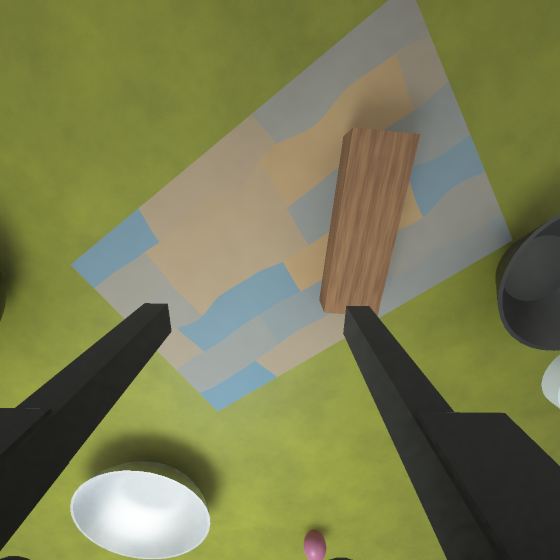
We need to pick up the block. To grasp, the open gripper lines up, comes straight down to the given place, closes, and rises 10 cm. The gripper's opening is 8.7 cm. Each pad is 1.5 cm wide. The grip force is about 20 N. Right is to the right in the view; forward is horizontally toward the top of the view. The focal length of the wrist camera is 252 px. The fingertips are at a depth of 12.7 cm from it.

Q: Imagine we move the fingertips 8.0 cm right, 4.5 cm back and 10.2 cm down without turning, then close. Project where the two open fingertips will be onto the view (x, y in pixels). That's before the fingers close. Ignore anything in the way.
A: [306, 309] and [398, 310]

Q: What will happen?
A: It's held firmly, and lifts cleanly.
